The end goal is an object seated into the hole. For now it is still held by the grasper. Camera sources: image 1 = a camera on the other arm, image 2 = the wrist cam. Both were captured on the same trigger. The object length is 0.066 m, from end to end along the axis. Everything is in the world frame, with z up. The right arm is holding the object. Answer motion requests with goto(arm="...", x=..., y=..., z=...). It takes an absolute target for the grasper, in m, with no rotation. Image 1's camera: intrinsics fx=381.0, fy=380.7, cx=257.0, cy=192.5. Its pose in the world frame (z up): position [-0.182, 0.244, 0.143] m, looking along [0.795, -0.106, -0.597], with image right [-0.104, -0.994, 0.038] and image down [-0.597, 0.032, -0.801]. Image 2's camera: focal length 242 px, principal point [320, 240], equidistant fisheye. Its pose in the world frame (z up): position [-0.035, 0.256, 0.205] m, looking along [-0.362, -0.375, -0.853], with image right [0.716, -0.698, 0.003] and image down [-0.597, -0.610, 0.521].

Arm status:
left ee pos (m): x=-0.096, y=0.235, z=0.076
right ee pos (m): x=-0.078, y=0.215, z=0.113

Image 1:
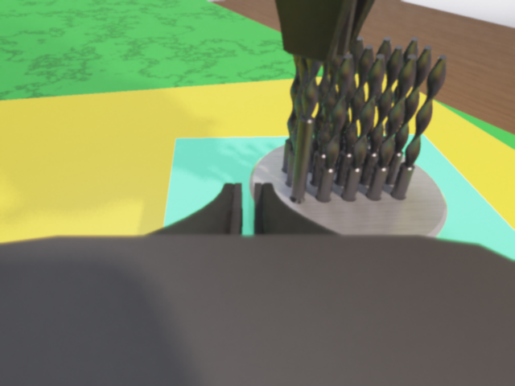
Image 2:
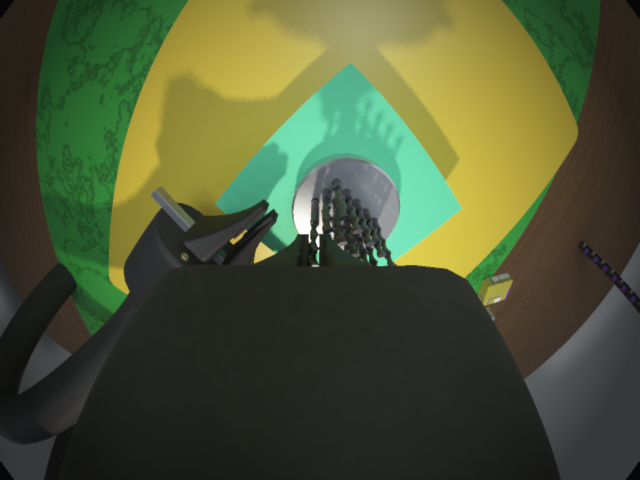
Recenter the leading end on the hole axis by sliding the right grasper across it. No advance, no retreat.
goto(arm="right", x=-0.078, y=0.215, z=0.113)
